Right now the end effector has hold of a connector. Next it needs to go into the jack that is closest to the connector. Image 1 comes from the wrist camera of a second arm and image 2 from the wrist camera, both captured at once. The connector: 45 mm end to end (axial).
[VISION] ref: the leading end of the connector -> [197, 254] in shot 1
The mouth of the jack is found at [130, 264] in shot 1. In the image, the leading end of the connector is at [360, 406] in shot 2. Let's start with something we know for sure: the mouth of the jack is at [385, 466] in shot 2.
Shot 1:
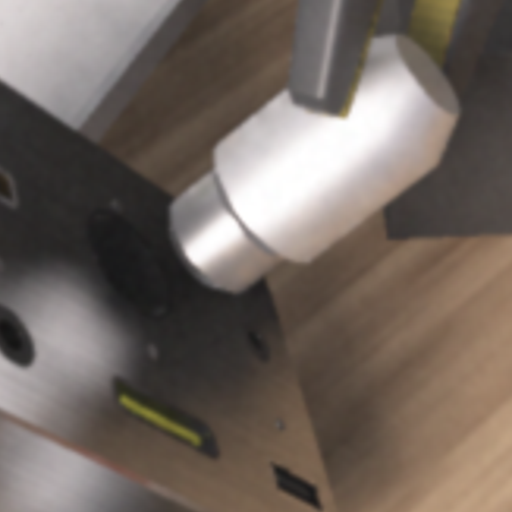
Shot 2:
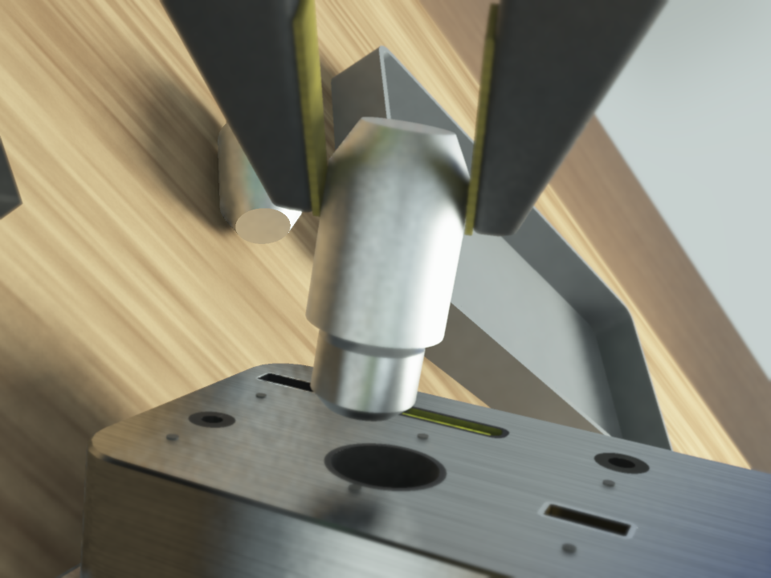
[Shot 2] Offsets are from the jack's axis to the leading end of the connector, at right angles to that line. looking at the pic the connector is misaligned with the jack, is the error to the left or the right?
to the left
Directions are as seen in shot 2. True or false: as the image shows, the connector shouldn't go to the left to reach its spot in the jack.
True
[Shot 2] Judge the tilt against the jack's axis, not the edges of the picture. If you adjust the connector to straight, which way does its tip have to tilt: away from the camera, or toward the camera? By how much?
Toward the camera, 3 degrees
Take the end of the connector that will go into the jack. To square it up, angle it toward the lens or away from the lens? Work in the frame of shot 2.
Toward the lens
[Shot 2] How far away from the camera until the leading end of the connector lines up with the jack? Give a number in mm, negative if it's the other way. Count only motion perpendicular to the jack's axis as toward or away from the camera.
-2.9
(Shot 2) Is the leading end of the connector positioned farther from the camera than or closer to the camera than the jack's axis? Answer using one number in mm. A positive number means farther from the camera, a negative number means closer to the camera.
2.9
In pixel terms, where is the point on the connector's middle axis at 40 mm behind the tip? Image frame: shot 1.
[398, 97]
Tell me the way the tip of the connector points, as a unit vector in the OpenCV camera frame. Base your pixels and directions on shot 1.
[-0.74, 0.57, 0.35]
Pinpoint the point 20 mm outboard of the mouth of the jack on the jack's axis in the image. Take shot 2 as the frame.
[399, 345]
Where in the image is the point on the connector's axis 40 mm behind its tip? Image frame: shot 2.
[402, 161]
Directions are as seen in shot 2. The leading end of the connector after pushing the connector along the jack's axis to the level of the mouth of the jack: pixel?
[355, 455]
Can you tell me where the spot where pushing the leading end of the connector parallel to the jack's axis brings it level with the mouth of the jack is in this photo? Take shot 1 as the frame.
[154, 282]
